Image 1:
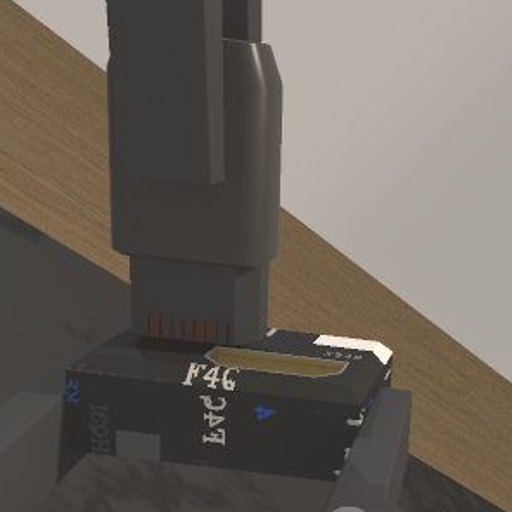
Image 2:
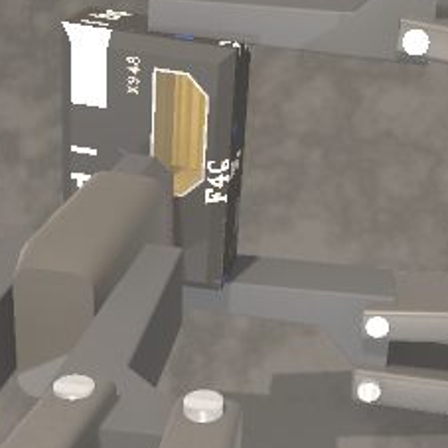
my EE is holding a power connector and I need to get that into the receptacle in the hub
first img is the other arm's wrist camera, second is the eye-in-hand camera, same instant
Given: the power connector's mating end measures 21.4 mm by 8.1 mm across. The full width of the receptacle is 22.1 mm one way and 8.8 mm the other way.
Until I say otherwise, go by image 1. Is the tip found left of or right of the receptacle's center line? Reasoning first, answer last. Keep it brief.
Tip at [197, 334], receptacle at [274, 362]
Gap along the axis ≈ 1.9 mm
Pushed straight in, it lands at [197, 345]
Its miss has a component of 78.1 px left
Scale that way ≈ 6.25 px/mm
Offset = 78.1 / 6.25 = 12.5 mm
So: left

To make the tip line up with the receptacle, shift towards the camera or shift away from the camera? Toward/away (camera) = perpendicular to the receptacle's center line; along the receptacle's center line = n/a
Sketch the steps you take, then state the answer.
Image 1: tip at [197, 334], receptacle at [274, 362]
Image 2: tip at [150, 211], receptacle at [179, 135]
Let g be the gap along the axis, d the offset away from image 1's camera, and s the offset to the right in image 1
s ≈ -12.5 mm
In image 1 it looks 4.3 mm out along the axis: 0.95 g + 0.32 d + 0.01 s = 4.3
In image 2 it looks 4.8 mm across the axis (right is positive): -0.61 d - 0.79 s = 4.8
Solving: g = 1.9 mm, d = 8.3 mm
So: towards

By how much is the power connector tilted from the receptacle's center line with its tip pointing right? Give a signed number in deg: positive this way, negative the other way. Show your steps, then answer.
Tip at [197, 334]
20 mm back along its center line: [197, 217]
If it were straight, that would be at [197, 217]
The difference has a component of 0.5 px left
At about 6.55 px/mm, that's 0.5 / 6.55 = 0.1 mm
Its tail end leans asin(0.1 / 20) = 0° that way
So: 0

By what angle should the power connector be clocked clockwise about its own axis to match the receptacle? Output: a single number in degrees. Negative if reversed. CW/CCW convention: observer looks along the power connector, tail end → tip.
1
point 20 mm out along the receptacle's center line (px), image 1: [278, 244]
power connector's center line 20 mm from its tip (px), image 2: [116, 256]
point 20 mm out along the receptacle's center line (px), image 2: [147, 172]
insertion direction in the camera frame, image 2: [0.02, -0.42, 0.91]
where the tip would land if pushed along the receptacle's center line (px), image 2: [153, 207]

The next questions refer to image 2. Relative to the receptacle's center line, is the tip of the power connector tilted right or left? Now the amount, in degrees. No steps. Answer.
0°

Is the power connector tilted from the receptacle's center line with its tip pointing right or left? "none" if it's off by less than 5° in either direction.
none

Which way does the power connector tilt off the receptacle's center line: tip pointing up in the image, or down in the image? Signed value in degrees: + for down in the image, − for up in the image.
0
